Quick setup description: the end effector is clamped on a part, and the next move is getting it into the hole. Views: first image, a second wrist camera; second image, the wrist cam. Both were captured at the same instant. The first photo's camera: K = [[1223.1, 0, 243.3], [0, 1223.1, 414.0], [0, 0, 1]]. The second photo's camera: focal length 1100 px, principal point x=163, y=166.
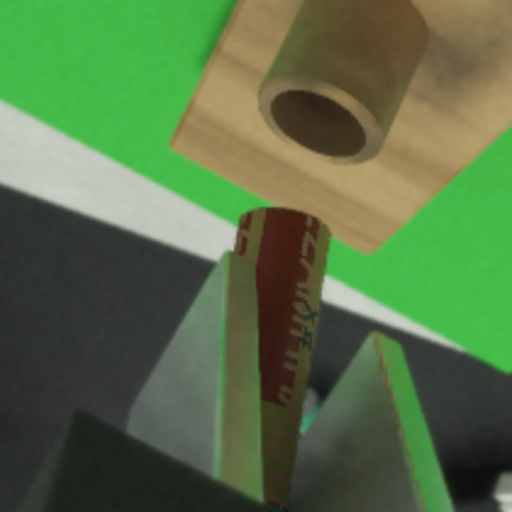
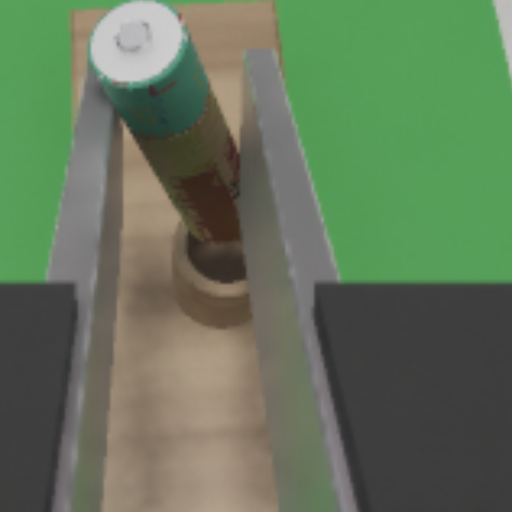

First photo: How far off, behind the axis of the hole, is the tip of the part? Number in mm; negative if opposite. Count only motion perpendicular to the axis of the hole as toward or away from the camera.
0
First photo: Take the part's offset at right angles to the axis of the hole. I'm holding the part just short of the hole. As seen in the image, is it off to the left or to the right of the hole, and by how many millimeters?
To the right, 2 mm
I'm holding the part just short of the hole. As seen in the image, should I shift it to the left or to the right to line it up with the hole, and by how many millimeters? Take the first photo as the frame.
To the left, 2 mm
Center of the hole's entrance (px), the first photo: x=317, y=124
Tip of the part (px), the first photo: x=285, y=225
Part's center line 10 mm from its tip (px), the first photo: x=271, y=308
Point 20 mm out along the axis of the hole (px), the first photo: x=249, y=268
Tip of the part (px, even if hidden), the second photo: x=220, y=208
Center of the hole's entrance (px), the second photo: x=226, y=244
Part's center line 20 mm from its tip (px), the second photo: x=188, y=144
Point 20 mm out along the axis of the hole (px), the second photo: x=235, y=187
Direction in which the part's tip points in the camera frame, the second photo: [0.24, 0.42, 0.88]
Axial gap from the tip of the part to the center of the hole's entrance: 13 mm
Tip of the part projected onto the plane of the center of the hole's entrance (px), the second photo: x=215, y=244
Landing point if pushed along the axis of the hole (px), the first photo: x=329, y=131
